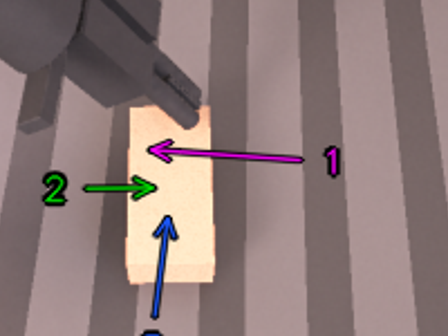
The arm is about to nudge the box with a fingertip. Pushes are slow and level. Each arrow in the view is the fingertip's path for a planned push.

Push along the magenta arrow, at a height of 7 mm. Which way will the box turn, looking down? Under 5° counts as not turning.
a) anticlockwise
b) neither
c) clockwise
a
